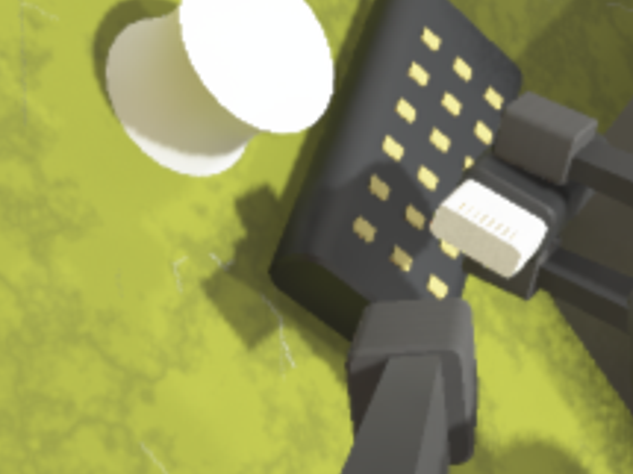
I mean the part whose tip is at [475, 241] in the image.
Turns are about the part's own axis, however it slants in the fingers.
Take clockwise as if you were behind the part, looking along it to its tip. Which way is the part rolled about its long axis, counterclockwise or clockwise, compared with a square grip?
Counterclockwise
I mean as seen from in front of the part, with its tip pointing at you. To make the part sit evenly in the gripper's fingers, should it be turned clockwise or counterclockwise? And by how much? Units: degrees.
9 degrees counterclockwise
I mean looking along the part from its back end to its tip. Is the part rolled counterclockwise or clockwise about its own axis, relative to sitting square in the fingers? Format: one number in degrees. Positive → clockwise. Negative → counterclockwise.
-9
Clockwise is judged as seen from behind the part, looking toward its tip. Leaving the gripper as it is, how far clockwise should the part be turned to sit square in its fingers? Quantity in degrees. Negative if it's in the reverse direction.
9
